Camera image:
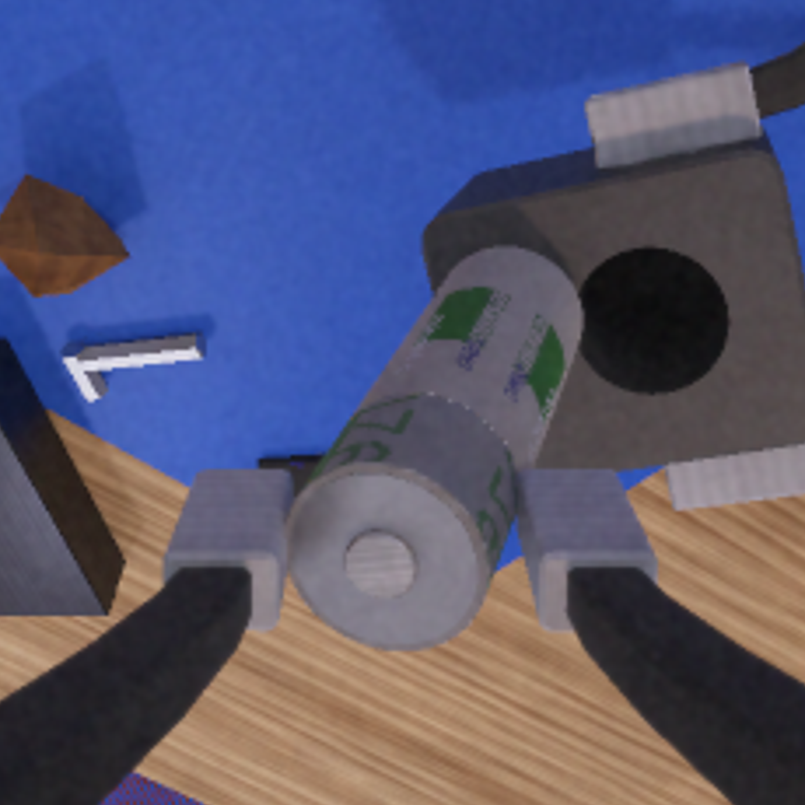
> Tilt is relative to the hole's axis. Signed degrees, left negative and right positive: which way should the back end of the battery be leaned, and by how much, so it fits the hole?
+3°
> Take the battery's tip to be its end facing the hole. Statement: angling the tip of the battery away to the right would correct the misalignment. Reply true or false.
false
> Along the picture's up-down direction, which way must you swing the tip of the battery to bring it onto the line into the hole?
Downward
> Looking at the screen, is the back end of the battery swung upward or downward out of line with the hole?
downward
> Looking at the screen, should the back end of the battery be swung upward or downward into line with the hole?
upward
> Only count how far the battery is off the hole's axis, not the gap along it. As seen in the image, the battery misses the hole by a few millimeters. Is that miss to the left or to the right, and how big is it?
To the left, 20 mm
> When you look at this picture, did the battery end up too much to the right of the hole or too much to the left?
left
